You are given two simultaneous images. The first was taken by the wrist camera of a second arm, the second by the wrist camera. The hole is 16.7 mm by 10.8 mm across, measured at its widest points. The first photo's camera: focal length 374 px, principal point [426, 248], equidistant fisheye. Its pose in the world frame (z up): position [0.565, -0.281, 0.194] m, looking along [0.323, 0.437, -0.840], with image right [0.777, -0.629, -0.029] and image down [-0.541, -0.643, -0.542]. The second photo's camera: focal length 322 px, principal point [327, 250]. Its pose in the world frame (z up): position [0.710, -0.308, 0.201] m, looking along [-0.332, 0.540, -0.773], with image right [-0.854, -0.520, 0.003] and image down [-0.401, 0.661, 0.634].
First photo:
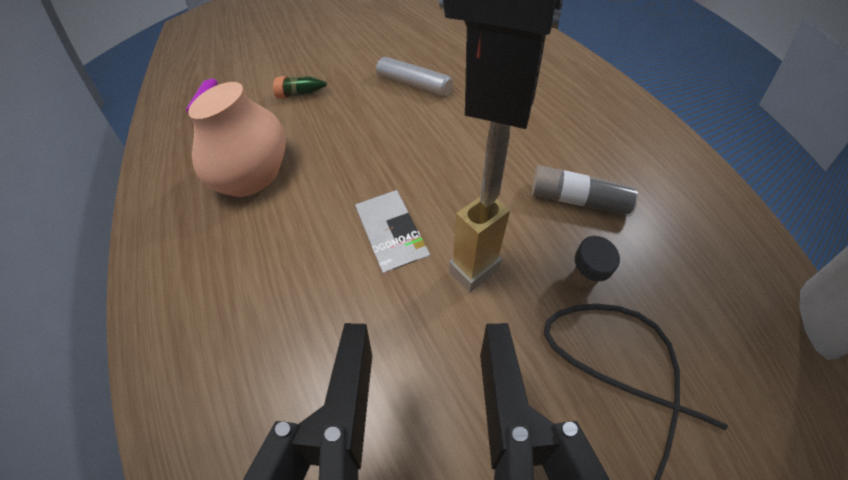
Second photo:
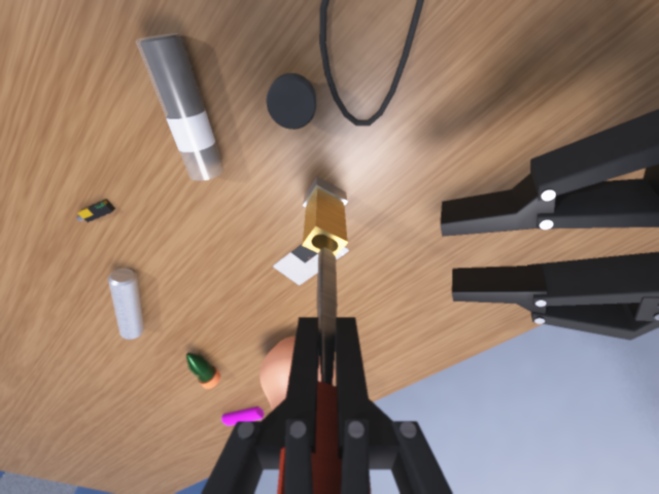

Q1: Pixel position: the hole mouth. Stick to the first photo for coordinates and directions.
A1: [483, 211]
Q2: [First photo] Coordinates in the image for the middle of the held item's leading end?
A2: [489, 202]
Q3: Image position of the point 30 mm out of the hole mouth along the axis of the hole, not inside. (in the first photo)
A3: [490, 166]
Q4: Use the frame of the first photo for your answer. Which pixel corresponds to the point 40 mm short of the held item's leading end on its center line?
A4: [499, 133]
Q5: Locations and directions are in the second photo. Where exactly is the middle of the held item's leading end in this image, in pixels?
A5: [327, 250]
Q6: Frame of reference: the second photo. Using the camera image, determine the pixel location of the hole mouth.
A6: [324, 243]
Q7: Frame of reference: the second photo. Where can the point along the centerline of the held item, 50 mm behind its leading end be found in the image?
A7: [327, 325]
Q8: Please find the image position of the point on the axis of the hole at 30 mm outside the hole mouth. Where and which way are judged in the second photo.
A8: [324, 280]
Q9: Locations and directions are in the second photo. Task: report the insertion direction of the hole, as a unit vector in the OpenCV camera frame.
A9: [0.00, -0.63, 0.77]
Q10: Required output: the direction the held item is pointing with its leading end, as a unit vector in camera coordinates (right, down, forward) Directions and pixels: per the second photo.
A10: [0.00, -0.64, 0.77]
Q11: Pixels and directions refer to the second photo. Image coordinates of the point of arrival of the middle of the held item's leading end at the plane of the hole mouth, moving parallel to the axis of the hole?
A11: [327, 240]
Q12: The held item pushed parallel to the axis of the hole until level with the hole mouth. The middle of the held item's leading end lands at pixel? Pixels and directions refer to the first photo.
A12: [487, 214]
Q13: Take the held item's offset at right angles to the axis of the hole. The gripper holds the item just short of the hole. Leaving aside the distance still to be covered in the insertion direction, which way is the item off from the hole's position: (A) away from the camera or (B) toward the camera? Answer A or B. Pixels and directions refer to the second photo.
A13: B
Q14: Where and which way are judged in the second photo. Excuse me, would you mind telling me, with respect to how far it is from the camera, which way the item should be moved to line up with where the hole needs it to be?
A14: Farther from the camera
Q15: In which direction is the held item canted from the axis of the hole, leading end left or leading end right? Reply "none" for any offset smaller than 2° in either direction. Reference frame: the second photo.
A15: none
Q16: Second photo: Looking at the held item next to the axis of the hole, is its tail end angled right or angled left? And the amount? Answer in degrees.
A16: Left, 0.2°
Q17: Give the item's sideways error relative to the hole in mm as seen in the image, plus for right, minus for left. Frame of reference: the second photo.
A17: +1.2 mm
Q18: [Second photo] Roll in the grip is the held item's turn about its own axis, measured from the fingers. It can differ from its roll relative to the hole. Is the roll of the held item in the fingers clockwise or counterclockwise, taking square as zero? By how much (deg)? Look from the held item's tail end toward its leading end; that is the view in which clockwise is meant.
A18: Clockwise, 31.4°
